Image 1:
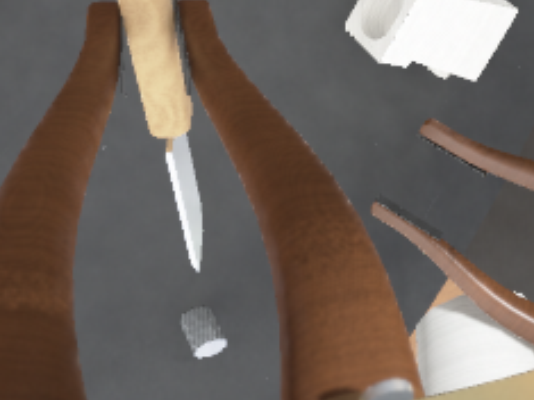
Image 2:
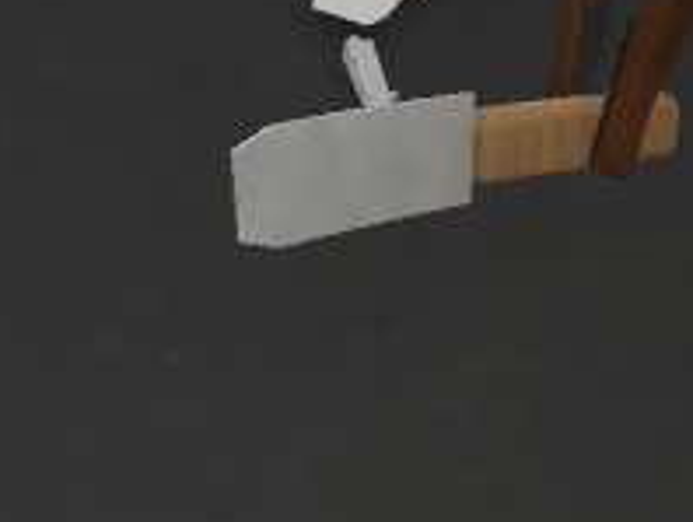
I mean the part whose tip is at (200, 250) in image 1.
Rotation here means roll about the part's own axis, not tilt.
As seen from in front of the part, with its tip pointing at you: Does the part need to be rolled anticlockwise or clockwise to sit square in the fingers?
Clockwise
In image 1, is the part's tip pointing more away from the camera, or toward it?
Away
